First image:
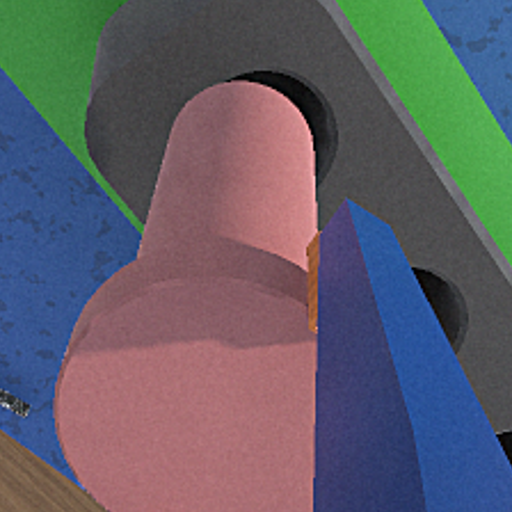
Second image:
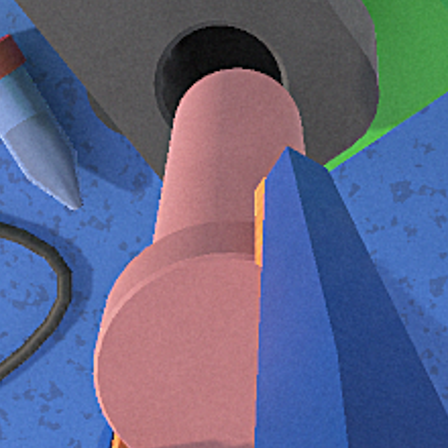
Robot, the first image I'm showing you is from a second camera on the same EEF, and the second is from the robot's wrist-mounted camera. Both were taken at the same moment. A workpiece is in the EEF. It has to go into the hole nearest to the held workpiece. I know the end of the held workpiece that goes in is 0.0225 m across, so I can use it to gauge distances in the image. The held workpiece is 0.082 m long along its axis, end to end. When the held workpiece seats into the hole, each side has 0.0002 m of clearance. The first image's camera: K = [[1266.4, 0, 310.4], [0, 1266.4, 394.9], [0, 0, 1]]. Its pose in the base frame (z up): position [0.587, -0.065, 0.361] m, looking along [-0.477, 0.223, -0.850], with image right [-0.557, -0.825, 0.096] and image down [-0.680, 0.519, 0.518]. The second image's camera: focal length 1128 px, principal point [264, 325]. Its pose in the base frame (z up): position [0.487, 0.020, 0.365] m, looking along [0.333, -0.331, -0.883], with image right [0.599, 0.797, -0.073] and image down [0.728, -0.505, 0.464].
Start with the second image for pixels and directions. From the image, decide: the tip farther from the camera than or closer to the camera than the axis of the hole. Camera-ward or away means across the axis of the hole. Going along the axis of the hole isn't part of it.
Farther
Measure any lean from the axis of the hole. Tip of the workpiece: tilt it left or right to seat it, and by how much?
Right by 5°
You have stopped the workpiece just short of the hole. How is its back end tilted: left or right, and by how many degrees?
Right, 5°
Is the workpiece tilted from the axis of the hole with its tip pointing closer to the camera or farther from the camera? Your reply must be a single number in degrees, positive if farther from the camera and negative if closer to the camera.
0
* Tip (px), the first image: [241, 153]
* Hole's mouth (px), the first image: [263, 140]
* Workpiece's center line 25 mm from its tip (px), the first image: [234, 212]
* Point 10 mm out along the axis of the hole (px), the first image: [267, 162]
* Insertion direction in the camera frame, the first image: [-0.10, -0.52, 0.85]
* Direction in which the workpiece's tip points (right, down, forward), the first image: [-0.01, -0.49, 0.87]
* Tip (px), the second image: [237, 131]
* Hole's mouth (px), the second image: [221, 88]
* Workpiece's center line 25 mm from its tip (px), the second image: [236, 186]
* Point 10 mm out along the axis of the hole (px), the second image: [215, 104]
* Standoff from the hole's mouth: 15.0 mm
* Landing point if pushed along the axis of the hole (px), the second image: [245, 106]
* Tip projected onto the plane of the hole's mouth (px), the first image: [236, 120]
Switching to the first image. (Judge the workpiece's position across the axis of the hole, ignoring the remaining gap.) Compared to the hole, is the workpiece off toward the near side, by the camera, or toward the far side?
Toward the near side, 4.0 mm.
